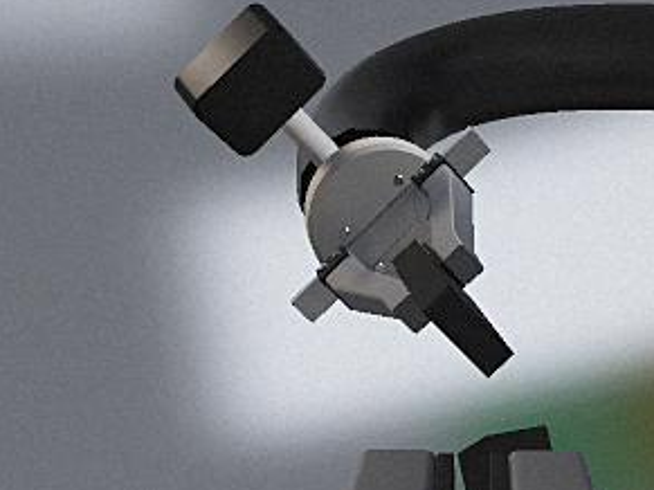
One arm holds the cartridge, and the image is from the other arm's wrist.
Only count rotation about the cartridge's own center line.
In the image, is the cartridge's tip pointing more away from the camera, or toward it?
Toward
